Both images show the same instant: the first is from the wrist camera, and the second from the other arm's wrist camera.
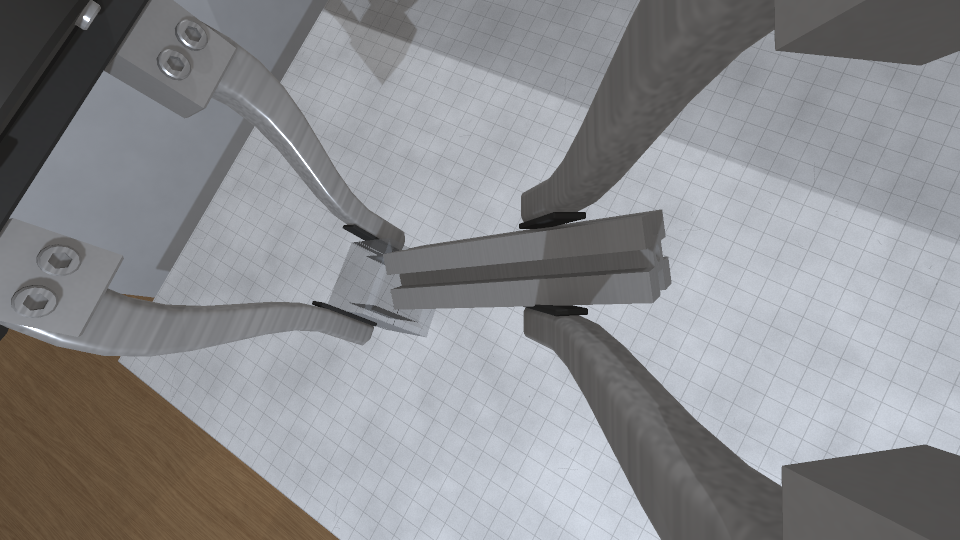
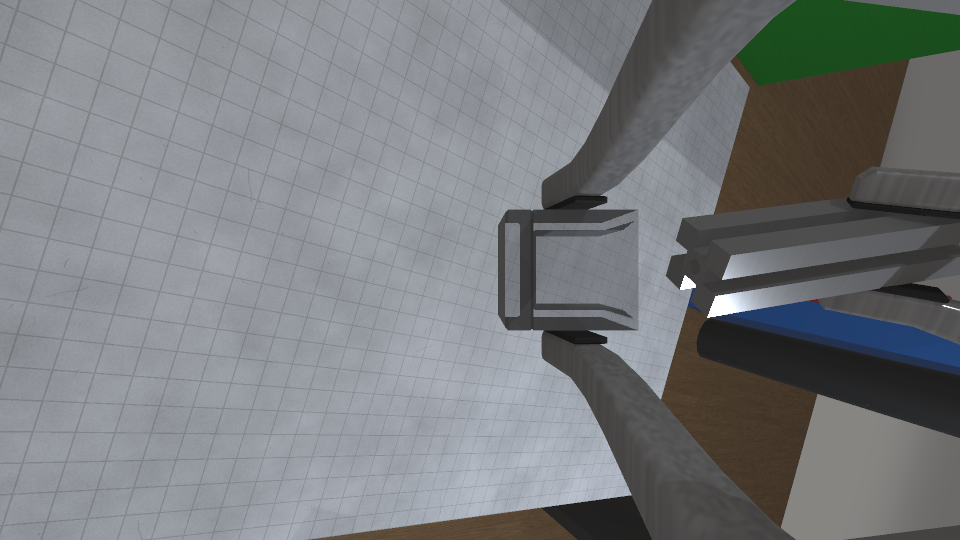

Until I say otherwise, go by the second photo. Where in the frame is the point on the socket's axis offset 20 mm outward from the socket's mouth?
[704, 270]
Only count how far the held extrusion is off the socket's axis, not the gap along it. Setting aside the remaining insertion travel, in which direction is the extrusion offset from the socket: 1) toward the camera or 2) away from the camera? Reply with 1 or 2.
1
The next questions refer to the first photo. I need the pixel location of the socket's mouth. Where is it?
[409, 289]
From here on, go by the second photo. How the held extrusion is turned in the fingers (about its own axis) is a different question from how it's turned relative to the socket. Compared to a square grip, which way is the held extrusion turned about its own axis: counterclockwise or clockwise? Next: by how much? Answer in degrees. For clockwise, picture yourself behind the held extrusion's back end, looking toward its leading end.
counterclockwise, 10 degrees
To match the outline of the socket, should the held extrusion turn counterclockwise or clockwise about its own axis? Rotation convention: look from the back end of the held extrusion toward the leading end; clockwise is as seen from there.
clockwise
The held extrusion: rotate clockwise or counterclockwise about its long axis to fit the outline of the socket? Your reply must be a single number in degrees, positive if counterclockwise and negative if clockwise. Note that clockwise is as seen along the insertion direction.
-35
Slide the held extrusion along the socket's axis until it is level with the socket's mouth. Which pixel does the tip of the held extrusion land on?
[633, 266]
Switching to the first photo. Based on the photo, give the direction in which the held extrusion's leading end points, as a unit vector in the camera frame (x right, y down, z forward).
[-0.80, 0.07, 0.60]
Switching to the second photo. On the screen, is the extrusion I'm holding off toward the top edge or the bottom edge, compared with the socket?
top
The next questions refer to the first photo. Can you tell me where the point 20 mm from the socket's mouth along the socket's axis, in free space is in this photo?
[448, 291]
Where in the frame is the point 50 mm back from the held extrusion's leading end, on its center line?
[577, 260]
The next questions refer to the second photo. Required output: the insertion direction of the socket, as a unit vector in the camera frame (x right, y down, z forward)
[-1.00, 0.00, -0.02]
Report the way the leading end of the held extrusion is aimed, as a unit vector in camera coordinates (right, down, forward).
[-0.98, 0.13, -0.16]
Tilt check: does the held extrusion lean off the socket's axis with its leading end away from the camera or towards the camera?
towards
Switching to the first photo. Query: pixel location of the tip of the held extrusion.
[408, 276]
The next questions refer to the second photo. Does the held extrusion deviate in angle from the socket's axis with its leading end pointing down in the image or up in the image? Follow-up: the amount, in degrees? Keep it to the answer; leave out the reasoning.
down, 8 degrees
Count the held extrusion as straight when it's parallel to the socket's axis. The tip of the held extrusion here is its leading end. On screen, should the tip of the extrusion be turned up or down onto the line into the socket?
up
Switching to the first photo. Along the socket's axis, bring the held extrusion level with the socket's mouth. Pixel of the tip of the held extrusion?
[385, 276]
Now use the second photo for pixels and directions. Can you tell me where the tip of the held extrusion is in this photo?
[694, 266]
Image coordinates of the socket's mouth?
[617, 270]
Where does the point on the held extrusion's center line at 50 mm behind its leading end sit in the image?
[892, 237]
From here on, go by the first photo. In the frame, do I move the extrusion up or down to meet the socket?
down
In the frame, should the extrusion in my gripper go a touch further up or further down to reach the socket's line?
down
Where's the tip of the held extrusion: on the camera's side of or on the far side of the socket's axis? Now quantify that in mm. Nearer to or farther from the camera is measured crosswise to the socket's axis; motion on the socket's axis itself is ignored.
camera's side, 9 mm
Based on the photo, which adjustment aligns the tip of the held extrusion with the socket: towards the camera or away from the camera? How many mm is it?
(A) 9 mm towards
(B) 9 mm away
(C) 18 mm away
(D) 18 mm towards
B
